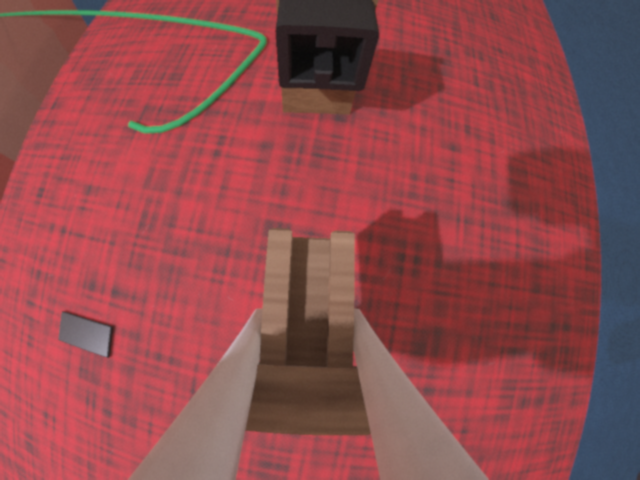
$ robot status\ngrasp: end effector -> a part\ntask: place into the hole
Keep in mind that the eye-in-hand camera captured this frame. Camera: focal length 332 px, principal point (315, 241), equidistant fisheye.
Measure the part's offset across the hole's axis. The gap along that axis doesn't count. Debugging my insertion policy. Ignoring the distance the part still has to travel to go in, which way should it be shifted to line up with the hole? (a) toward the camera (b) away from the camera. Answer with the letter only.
a
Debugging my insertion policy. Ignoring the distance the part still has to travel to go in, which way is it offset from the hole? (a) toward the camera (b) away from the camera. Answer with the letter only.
b
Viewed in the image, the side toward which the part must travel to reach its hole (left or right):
Right
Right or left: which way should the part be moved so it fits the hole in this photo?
right
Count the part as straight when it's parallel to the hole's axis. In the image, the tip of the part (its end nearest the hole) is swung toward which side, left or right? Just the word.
right
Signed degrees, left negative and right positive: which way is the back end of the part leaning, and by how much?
-2°
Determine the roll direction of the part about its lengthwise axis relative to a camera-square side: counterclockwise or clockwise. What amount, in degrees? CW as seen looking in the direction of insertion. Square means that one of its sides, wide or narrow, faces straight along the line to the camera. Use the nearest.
0 deg
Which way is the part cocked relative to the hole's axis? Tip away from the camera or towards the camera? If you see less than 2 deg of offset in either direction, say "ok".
away
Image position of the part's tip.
(311, 242)
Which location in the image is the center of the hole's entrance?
(324, 60)
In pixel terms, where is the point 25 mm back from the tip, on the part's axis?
(308, 312)
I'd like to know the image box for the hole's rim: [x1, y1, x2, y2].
[290, 35, 363, 83]
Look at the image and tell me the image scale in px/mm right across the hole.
2.2
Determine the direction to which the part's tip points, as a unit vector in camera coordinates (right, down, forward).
[0.03, -0.94, 0.34]
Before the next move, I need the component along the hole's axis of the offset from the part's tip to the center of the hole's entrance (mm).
83.6
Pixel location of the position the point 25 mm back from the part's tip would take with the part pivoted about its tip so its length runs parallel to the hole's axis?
(310, 313)
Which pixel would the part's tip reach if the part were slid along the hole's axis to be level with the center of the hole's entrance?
(313, 62)
